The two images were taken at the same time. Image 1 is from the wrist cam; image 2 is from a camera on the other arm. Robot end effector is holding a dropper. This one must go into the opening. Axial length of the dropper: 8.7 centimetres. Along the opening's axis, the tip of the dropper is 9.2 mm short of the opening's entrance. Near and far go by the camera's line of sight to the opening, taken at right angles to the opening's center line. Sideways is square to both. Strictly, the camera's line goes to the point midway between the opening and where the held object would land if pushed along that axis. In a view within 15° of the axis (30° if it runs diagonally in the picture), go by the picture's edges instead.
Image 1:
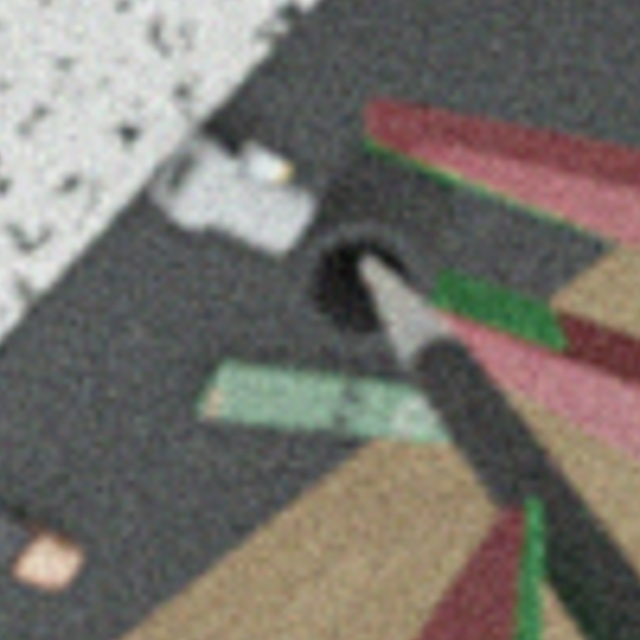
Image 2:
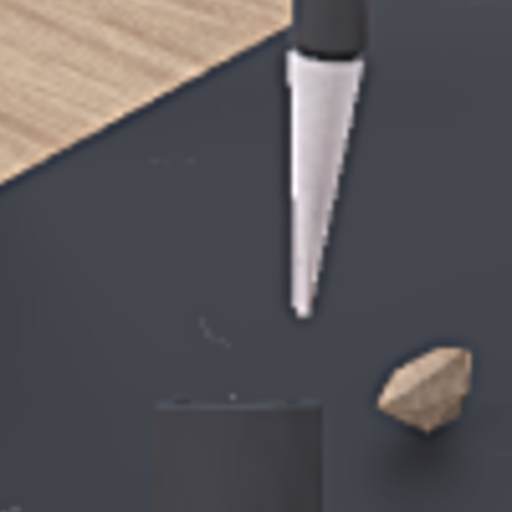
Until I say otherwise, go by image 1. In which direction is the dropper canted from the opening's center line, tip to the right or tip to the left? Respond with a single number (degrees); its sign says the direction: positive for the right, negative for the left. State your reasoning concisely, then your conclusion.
Tip at [368, 264]
50 mm back along its center line: [519, 475]
If it were straight, that would be at [304, 444]
The difference has a component of 214.9 px to the right
At about 10.94 px/mm, that's 214.9 / 10.94 = 19.6 mm
Its tail end leans asin(19.6 / 50) = 23° that way, so its tip points to the left
Answer: -23
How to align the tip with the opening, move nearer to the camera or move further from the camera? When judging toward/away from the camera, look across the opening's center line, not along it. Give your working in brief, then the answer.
Image 1: tip at [368, 264], opening at [360, 287]
Image 2: tip at [302, 312], opening at [238, 402]
Let g be the gap along the axis, d the offset away from image 1's camera, and s the offset to the right in image 1
s ≈ 0.0 mm
In image 1 it looks -2.9 mm out along the axis: 0.36 g + 0.93 d = -2.9
In image 2 it looks 9.2 mm out along the axis: 1.0 g - 0.04 s = 9.2
Solving: g = 9.2 mm, d = -6.7 mm
Answer: further
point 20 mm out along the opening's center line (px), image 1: [338, 347]
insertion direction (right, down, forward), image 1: [0.02, -0.32, 0.95]
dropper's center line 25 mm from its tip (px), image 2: [326, 64]
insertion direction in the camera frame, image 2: [0.00, 1.00, 0.07]
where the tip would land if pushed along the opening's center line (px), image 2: [302, 402]
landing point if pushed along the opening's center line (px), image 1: [377, 239]
